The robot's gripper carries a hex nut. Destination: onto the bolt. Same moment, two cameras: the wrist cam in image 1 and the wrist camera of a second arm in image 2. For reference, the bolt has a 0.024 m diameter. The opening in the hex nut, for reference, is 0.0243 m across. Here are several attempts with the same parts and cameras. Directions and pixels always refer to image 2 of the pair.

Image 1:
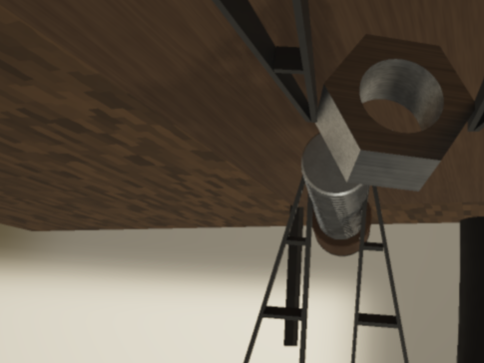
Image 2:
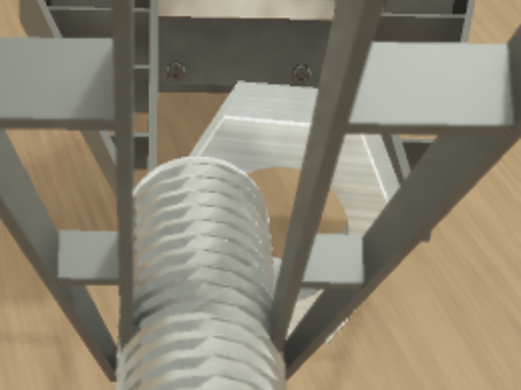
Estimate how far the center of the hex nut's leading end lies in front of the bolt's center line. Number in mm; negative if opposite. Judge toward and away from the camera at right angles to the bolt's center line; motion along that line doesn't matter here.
-10.1
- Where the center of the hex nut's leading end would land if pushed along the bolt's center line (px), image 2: (280, 264)

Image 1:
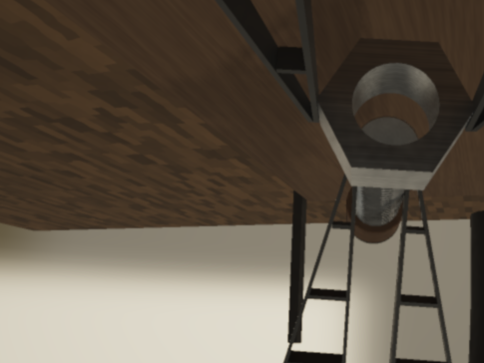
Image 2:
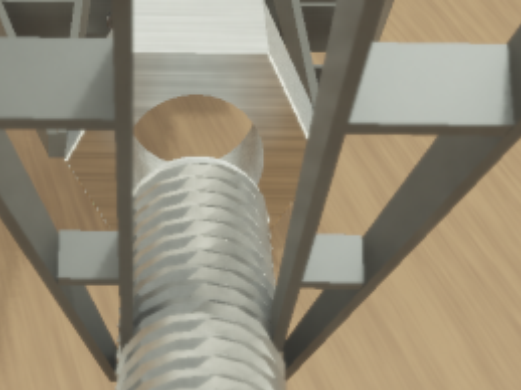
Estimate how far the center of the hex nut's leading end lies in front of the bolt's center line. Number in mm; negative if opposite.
0.0
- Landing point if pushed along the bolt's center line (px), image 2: (194, 220)

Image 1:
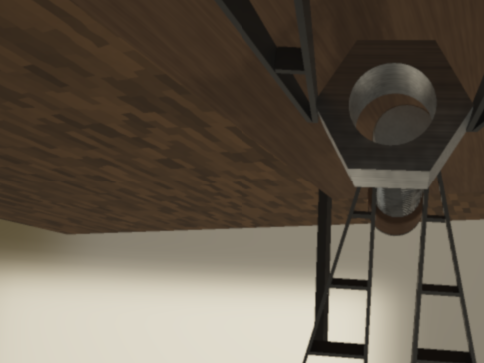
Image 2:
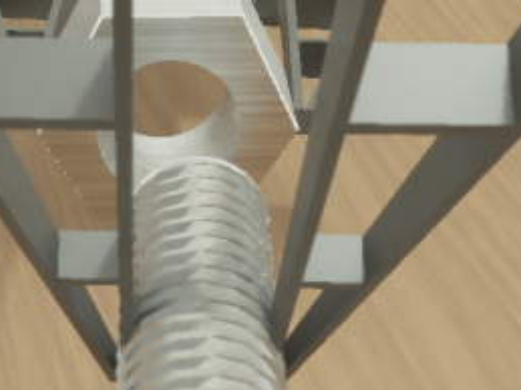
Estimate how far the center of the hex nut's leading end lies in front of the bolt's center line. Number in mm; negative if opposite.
5.4
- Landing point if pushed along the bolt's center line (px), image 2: (169, 191)

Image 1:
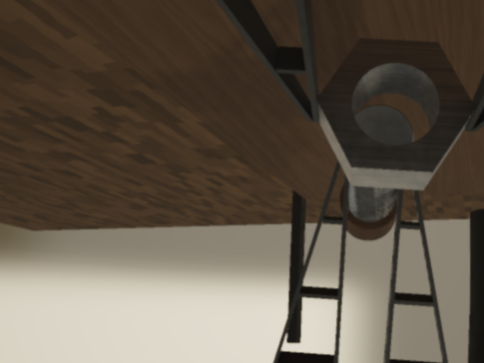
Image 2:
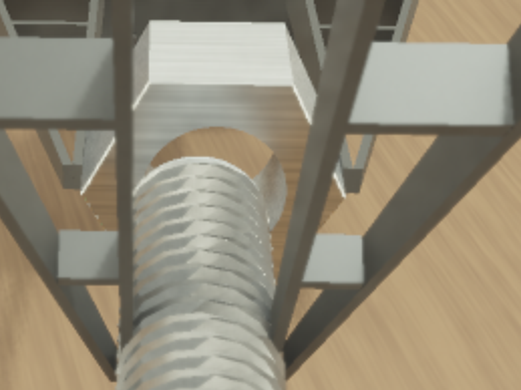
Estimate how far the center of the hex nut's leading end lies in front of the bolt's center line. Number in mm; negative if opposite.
-0.4
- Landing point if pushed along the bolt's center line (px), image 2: (214, 221)
